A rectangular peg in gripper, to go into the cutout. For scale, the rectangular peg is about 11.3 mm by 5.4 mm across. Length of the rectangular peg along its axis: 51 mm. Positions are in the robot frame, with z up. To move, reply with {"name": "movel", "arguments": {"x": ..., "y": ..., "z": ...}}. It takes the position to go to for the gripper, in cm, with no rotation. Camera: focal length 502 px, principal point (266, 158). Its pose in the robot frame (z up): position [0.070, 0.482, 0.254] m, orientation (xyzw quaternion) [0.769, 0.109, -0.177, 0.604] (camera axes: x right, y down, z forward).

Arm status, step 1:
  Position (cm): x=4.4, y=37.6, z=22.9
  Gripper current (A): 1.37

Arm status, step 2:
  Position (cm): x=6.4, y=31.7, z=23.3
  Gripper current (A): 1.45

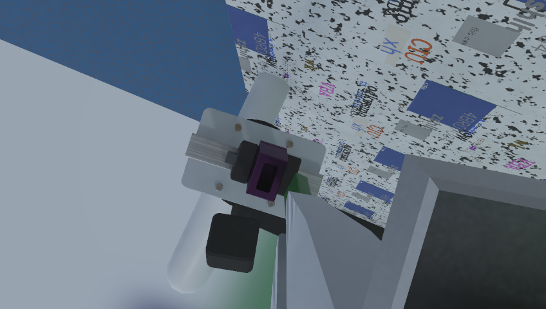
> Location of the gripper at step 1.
x=4.4, y=37.6, z=22.9

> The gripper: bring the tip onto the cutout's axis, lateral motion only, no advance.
{"name": "movel", "arguments": {"x": 5.3, "y": 31.9, "z": 23.5}}
